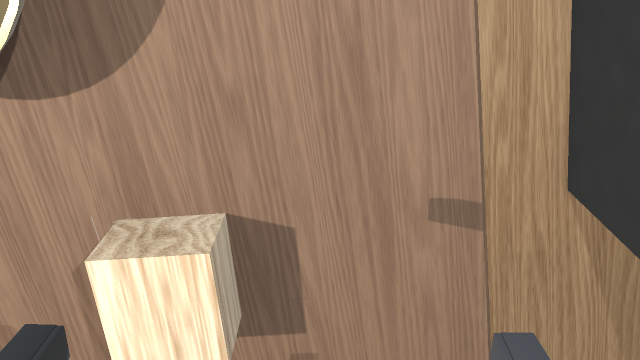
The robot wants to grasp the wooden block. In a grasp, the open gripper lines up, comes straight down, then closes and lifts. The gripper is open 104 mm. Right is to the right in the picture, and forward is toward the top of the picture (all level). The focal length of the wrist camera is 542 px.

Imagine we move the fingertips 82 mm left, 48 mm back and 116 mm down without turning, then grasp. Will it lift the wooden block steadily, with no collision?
Yes

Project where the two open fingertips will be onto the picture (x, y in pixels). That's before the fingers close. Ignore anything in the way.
(21, 263) and (238, 267)

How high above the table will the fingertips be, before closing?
10 mm
